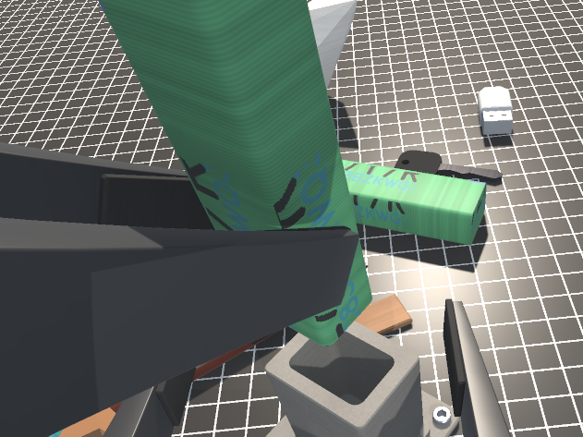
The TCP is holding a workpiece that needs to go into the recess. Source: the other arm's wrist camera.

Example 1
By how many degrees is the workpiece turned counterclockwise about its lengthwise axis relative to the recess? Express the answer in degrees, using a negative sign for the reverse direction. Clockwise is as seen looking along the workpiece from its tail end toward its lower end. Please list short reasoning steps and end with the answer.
Across its lower end, its midline runs from (286,325) to (335,275)
Matched to the recess, that would run from (287,326) to (335,275)
So it's rolled about 1° clockwise
Answer: -1

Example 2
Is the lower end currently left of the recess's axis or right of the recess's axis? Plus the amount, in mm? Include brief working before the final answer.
Lower end at (311,300), recess at (341,362)
Gap along the axis ≈ 27.9 mm
Pushed straight in, it lands at (331,367)
Its miss has a component of 10.7 px left
Scale that way ≈ 3.65 px/mm
Offset = 10.7 / 3.65 = 2.9 mm
Answer: left, 2.9 mm

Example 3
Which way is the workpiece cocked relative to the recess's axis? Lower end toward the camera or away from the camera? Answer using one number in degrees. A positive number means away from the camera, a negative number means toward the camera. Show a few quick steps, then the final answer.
Lower end at (311,300)
50 mm back along its center line: (240,103)
If it were straight, that would be at (252,95)
The difference has a component of 5.0 px toward the camera
At about 3.1 px/mm, that's 5.0 / 3.1 = 1.6 mm
Its tail end leans asin(1.6 / 50) = 2° that way, so its lower end points away from the camera
Answer: 2

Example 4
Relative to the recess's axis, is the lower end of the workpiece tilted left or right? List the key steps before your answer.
Lower end at (311,300)
50 mm back along its center line: (240,103)
If it were straight, that would be at (252,95)
The difference has a component of 13.9 px left
At about 6.3 px/mm, that's 13.9 / 6.3 = 2.2 mm
Its tail end leans asin(2.2 / 50) = 3° that way, so its lower end points right
Answer: right

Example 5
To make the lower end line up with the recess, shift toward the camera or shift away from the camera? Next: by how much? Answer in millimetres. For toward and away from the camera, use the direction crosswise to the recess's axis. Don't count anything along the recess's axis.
away, 0.8 mm

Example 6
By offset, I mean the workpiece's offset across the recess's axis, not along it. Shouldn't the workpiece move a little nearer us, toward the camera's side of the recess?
No

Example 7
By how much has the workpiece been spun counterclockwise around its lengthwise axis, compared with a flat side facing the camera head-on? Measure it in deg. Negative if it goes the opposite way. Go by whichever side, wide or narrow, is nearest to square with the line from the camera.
33
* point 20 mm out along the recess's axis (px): (329,315)
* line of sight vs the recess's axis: 36 degrees
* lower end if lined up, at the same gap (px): (323,294)
